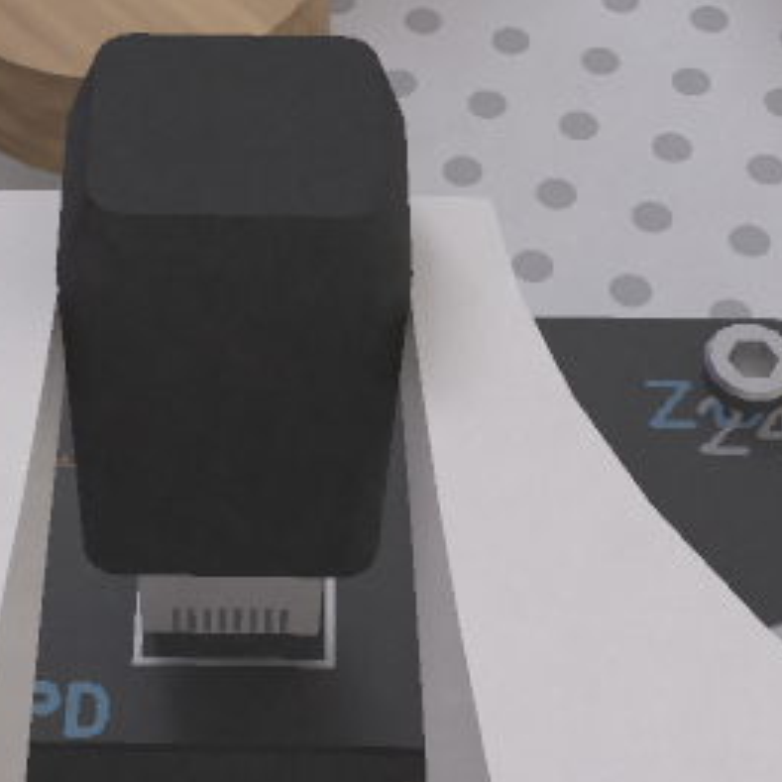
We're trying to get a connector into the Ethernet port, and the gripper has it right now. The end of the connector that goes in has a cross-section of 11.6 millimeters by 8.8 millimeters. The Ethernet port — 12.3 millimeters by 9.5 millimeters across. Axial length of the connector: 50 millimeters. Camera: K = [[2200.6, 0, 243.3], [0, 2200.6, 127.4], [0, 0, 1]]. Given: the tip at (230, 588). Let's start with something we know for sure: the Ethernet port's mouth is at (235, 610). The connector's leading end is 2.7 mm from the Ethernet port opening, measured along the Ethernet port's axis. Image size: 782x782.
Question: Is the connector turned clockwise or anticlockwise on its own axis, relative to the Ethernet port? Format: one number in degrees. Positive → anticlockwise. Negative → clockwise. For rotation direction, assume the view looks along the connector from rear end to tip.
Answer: 1

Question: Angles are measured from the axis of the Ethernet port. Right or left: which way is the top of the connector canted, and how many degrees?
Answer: Right, 2 degrees

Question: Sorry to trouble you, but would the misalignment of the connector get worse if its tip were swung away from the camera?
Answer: Yes

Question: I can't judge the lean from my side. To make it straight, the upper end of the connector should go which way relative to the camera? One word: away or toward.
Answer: away

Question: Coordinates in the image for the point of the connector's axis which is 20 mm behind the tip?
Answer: (232, 435)

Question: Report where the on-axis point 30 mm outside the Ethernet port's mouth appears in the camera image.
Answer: (222, 344)

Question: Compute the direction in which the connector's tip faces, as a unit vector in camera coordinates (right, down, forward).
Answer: [-0.01, 0.62, 0.79]

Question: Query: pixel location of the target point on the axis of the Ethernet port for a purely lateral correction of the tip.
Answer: (234, 589)

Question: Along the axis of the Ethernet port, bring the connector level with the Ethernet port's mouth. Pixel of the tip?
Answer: (231, 609)

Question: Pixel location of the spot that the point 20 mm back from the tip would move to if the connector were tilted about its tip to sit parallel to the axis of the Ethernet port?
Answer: (221, 416)
